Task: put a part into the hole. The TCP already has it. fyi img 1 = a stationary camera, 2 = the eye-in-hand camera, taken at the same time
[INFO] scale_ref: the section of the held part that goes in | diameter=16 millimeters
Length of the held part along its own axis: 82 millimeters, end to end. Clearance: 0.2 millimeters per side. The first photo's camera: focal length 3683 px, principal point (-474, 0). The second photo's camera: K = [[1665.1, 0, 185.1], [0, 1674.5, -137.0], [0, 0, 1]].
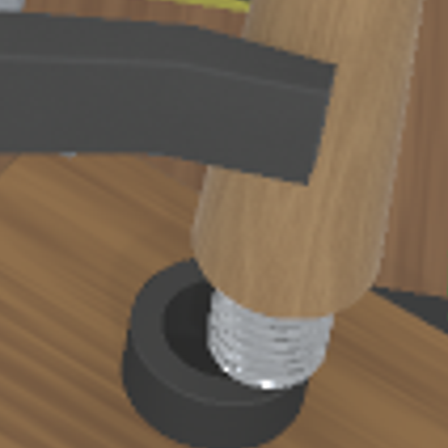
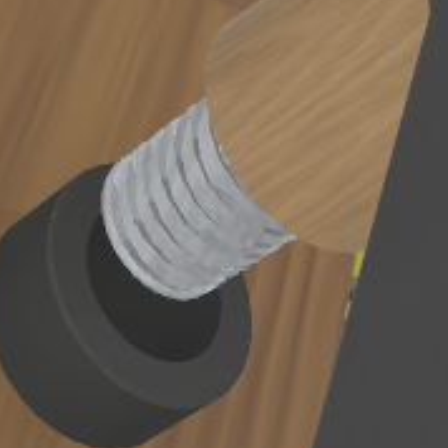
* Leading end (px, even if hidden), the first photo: (265, 343)
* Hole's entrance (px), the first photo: (223, 328)
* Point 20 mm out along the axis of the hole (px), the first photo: (243, 237)
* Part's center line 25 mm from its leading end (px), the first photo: (289, 229)
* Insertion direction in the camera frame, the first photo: [0.01, 0.66, 0.75]
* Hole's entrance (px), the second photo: (155, 279)
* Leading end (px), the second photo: (161, 227)
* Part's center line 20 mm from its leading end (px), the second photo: (293, 137)
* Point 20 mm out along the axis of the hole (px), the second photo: (289, 187)
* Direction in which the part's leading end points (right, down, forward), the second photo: [-0.62, 0.54, 0.57]
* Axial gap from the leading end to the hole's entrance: 0 mm
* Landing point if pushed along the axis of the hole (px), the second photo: (159, 228)
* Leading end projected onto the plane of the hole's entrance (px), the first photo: (265, 344)
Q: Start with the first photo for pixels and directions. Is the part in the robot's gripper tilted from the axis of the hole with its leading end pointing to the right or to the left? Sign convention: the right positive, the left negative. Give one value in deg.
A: 1
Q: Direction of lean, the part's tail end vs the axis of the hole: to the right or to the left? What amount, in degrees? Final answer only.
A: 1 deg left
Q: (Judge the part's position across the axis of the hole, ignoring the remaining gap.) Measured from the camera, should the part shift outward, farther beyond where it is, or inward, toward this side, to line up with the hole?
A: Outward
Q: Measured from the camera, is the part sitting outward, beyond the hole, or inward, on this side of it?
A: Inward
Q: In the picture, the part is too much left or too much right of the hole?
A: Too much right
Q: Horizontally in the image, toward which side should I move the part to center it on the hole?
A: The left.
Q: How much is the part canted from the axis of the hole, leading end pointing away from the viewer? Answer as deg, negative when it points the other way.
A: 0
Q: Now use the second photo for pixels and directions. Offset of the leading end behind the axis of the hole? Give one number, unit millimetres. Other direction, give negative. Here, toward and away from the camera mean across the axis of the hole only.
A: 5
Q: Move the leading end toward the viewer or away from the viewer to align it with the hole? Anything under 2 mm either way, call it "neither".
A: Toward
